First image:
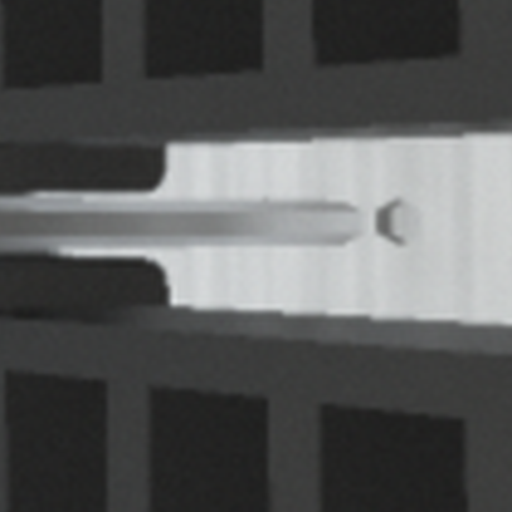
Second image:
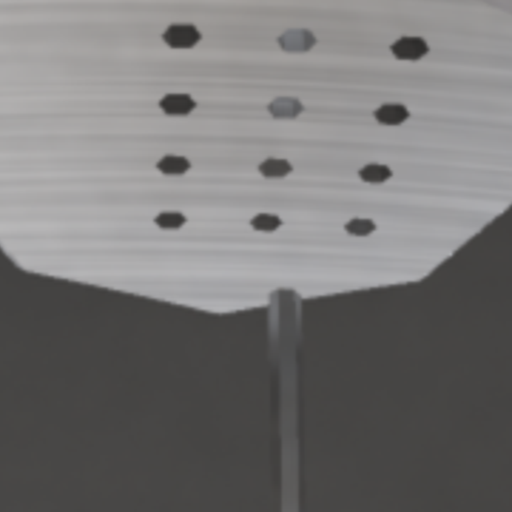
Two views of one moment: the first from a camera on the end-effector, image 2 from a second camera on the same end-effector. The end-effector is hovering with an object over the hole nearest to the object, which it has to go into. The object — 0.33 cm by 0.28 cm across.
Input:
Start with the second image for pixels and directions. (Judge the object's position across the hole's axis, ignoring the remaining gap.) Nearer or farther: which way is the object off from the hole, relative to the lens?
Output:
Nearer
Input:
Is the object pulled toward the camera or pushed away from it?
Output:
pulled
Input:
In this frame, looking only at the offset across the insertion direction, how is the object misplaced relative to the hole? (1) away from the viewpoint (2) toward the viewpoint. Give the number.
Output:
2
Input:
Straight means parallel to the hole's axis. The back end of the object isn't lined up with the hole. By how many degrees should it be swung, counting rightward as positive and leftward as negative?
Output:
+2°
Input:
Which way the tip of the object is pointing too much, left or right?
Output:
It points too much to the right.
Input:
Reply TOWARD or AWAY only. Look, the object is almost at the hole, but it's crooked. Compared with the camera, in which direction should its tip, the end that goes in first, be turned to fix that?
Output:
AWAY
